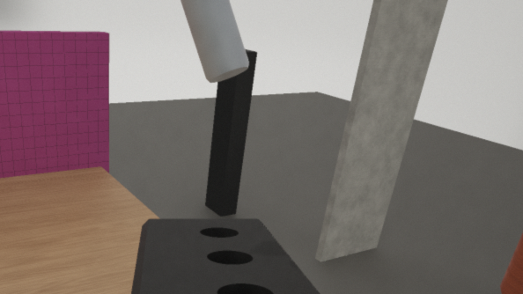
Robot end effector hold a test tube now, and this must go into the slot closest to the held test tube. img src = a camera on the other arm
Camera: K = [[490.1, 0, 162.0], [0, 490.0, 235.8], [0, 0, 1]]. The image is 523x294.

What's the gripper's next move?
Tilt the test tube's rear end 20 degrees right and 7 degrees closer to the camera, pivoting on its leading end. Move the test tube 0.0019 m right and 0.0061 m farther from the camera. Then guide it straight in.
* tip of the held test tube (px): (228, 75)
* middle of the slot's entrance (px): (229, 257)
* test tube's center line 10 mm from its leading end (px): (214, 31)
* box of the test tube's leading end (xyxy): [209, 66, 248, 82]
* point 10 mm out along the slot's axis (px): (231, 219)
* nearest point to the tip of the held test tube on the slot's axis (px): (236, 76)
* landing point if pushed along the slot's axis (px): (222, 264)
